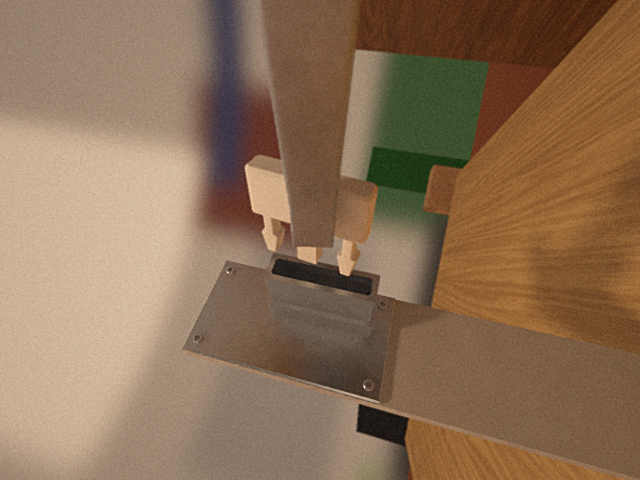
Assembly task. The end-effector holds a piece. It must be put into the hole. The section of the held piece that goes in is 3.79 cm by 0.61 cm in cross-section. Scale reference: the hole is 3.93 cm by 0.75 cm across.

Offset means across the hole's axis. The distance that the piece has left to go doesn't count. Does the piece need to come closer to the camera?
Yes.
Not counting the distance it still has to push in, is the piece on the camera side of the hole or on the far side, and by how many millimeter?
On the far side, 6.4 mm.
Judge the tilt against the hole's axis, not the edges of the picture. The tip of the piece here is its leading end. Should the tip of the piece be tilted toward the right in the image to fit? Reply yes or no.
yes
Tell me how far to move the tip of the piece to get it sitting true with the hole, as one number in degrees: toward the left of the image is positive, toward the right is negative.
-2°
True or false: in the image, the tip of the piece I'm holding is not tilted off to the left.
False
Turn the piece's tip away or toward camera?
away
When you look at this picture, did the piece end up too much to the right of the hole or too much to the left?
left
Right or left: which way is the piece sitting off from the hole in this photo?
left
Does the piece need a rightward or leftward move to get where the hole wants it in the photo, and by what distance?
Rightward, 4.0 mm
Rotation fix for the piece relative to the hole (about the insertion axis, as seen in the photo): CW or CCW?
CCW
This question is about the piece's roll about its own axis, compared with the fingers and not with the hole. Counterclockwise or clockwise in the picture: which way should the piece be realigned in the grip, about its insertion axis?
counterclockwise
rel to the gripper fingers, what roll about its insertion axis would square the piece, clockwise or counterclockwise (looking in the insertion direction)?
counterclockwise
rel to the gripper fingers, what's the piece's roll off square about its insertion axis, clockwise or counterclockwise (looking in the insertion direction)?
clockwise
